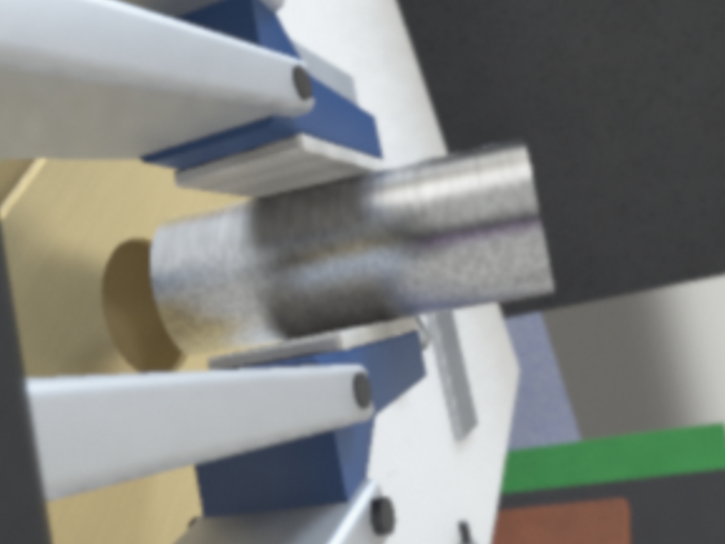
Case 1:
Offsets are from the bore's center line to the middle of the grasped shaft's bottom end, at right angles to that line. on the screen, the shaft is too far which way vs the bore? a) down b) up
b
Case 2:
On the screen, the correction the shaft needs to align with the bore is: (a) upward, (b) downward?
(b) downward
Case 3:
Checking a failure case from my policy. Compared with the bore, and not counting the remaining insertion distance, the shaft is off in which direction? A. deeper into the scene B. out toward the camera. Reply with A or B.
B
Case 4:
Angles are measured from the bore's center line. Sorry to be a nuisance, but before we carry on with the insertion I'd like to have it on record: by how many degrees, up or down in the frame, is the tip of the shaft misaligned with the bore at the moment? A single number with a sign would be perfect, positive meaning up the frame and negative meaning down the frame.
+2°
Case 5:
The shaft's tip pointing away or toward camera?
toward
